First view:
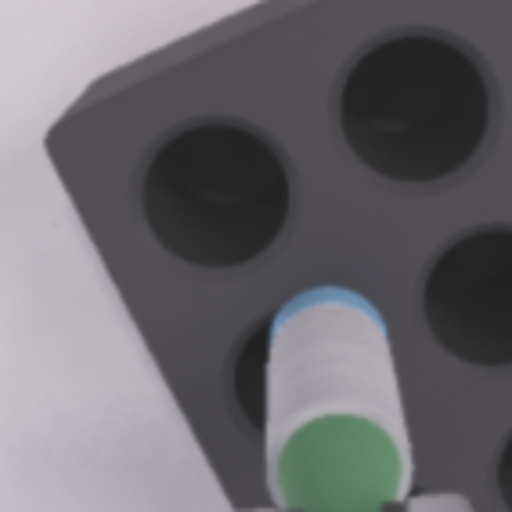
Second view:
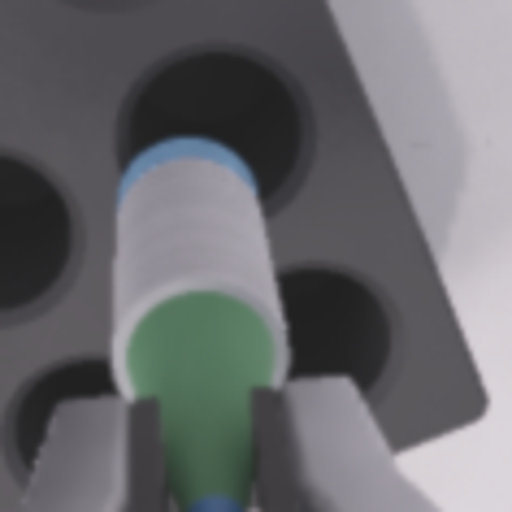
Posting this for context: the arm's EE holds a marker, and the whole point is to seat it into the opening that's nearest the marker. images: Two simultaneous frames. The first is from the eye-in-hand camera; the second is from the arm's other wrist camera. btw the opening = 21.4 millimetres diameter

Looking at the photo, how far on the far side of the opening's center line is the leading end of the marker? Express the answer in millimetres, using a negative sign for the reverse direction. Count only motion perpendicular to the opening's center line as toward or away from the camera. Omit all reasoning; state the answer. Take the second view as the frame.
7.0
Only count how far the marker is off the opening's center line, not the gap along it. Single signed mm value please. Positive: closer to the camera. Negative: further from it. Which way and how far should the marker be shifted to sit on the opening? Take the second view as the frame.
7.0
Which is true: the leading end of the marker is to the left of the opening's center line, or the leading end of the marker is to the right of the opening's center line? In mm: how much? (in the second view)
Left, 4.4 mm
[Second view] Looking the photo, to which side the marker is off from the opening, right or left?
Left
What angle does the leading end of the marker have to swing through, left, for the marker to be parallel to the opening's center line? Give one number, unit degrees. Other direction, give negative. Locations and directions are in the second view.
0
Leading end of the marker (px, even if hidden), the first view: (328, 340)
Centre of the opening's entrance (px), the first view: (304, 384)
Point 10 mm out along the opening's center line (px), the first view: (305, 410)
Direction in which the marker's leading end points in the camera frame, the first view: [-0.06, -0.46, 0.89]
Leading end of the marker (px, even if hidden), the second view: (187, 202)
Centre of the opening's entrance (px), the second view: (215, 140)
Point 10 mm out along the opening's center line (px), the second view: (219, 165)
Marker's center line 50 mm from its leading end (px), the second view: (202, 382)
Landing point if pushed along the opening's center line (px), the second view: (186, 197)
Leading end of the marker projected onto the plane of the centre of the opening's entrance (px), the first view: (327, 337)
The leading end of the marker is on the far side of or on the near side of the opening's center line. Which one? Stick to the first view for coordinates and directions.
Near side
